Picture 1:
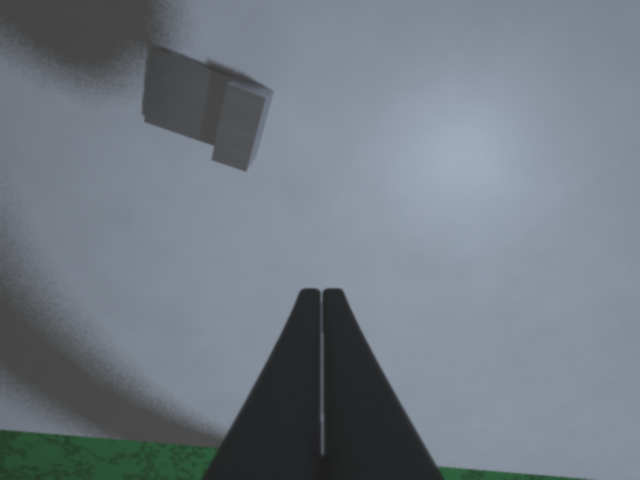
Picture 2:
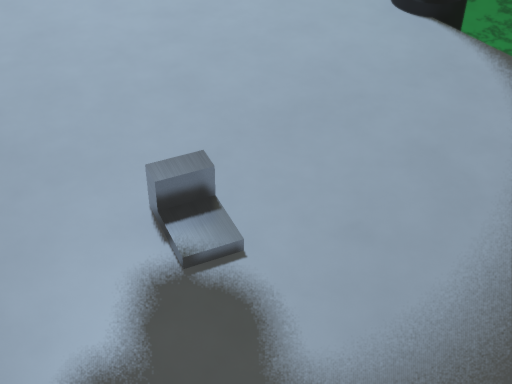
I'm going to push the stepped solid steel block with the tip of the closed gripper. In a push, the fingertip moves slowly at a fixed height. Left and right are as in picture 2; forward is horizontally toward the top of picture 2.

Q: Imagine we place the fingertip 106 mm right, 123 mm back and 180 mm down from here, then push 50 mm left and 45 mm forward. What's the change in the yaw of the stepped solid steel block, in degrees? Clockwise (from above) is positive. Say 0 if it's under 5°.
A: 0
